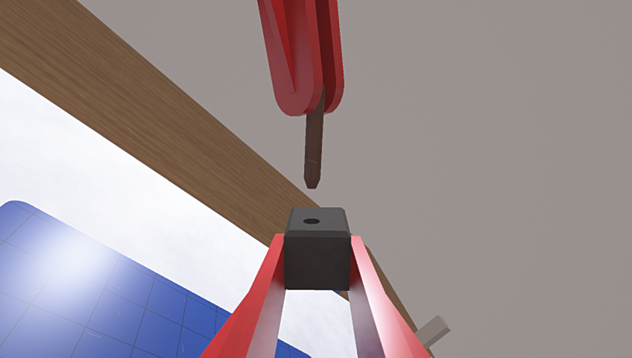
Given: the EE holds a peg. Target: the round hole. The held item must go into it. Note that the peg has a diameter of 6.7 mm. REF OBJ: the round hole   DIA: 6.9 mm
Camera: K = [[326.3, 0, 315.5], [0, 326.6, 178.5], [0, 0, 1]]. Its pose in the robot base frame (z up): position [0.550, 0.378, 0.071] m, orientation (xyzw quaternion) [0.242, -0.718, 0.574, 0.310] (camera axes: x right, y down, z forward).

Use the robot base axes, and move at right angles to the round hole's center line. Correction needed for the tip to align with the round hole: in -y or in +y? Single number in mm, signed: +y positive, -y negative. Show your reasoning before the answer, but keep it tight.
Move right ≈ 0.1 mm, along [-0.70, 0.00, 0.72]
Move away from the camera ≈ 0.0 mm, along [0.00, -1.00, 0.00]
y: 0.1 × 0.0 + 0.0 × -1.0 = 0.0 mm
So: 0.0

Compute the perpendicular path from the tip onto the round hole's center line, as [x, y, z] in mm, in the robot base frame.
[0.0, 0.0, 0.0]

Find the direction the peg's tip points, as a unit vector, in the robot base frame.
[-0.69, 0.03, -0.72]

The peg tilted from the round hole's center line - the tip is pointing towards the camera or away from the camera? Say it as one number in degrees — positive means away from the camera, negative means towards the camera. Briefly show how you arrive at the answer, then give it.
If it were straight, the peg would be seen about 76° from end-on
It's seen about 77° from end-on
Its tail end leans 77 - 76 = 1° away from the camera, so its tip points towards the camera
So: -1

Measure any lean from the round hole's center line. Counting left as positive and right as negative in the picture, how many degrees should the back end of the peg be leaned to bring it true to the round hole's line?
2°

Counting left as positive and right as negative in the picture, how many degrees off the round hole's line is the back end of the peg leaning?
-2°

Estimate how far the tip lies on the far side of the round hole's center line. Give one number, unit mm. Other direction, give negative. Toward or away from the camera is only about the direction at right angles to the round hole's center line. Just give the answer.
0.0
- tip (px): (311, 188)
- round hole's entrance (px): (311, 221)
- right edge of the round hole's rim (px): (319, 221)
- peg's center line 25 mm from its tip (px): (314, 124)
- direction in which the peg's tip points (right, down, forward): [-0.05, 0.98, 0.19]
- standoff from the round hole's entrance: 13.9 mm
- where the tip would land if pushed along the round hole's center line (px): (311, 221)
